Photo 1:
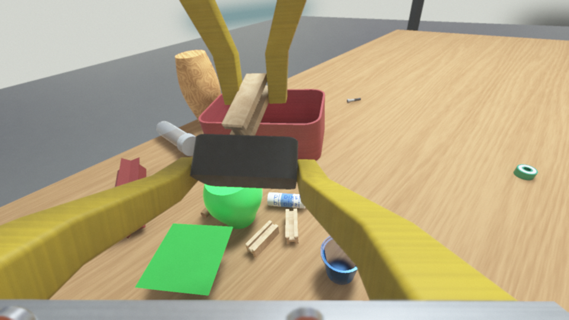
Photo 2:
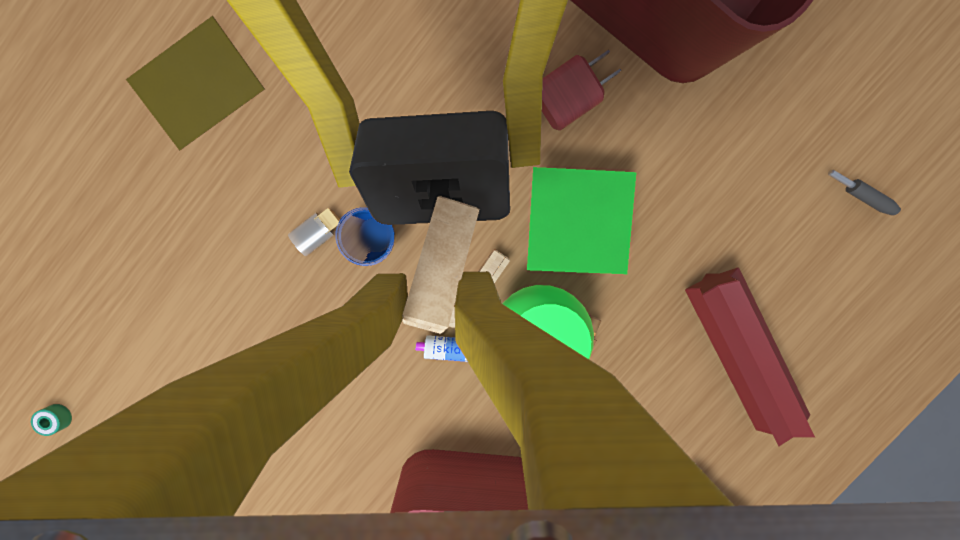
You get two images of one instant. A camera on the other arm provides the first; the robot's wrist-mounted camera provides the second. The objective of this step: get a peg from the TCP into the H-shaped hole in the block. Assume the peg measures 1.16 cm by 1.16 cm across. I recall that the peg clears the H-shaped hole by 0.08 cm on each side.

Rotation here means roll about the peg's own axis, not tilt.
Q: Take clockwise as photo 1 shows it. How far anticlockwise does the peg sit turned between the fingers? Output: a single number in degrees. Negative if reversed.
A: 12
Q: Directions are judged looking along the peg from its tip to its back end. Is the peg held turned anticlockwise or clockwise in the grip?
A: Anticlockwise
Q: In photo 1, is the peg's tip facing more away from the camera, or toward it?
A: Toward
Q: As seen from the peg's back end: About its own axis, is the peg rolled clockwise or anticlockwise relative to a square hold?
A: Clockwise
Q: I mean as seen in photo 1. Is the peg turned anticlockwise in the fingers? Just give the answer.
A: Yes
